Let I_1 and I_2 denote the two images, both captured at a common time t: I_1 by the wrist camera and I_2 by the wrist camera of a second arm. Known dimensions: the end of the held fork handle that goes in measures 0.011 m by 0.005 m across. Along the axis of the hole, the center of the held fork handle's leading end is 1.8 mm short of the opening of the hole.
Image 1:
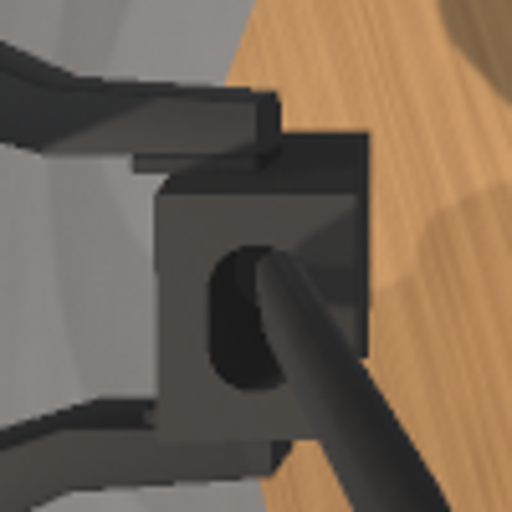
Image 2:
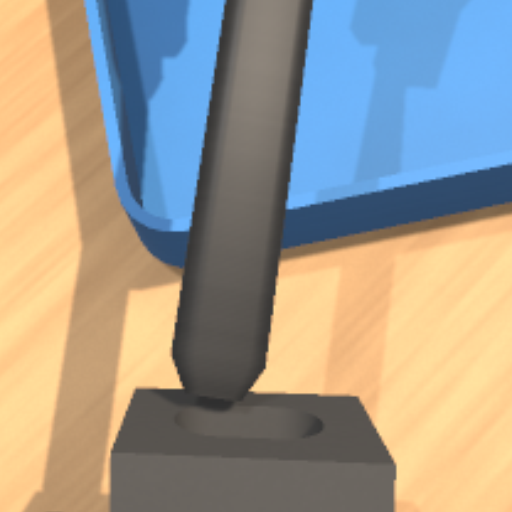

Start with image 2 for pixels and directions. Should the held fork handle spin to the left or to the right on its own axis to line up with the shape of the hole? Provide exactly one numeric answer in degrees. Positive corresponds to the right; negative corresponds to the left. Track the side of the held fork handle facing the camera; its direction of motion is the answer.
-9

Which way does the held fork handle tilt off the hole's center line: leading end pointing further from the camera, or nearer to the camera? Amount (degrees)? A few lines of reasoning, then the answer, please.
If it were straight, the held fork handle would be seen about 73° from end-on
It's seen about 87° from end-on
Its tail end leans 87 - 73 = 14° further from the camera, so its leading end points nearer to the camera
Answer: Nearer, 14°

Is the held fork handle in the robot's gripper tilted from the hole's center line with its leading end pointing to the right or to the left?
Left

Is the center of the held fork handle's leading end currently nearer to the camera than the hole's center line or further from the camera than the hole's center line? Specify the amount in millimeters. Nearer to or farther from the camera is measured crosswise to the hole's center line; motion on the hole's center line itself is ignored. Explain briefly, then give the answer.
Image 2: leading end at (213, 396), hole at (248, 420)
Image 1: leading end at (275, 286), hole at (256, 318)
Let g be the gap along the axis, d the offset away from image 2's camera, and s the offset to the right in image 2
s ≈ -4.0 mm
In image 2 it looks 2.4 mm out along the axis: 0.95 g + 0.32 d + 0.01 s = 2.4
In image 1 it looks 1.1 mm across the axis (right is positive): 0.97 d + 0.25 s = 1.1
Solving: g = 1.8 mm, d = 2.2 mm
Answer: Further, 2.2 mm

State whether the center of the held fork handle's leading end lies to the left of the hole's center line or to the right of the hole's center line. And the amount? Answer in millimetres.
Left, 4.0 mm

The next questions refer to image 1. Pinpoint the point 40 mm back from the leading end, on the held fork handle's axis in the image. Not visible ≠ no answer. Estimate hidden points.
(365, 446)

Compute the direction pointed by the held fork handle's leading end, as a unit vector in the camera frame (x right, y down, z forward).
[-0.35, -0.24, 0.91]

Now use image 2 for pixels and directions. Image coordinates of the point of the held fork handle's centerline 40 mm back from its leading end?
(260, 65)

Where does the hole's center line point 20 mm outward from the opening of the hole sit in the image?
(253, 239)

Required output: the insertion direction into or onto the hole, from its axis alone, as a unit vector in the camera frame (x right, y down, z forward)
[-0.02, 1.00, 0.04]

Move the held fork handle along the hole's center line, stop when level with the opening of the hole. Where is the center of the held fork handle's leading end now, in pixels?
(212, 412)

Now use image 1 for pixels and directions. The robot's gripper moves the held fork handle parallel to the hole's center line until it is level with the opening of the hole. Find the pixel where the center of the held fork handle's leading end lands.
(276, 282)

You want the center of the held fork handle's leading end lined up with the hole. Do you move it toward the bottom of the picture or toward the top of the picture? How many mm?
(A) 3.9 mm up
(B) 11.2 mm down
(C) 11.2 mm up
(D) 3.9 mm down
D

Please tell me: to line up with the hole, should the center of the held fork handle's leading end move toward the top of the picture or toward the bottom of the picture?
Down

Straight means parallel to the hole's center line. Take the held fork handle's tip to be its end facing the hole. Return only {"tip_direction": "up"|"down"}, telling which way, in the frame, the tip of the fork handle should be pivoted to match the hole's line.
{"tip_direction": "down"}
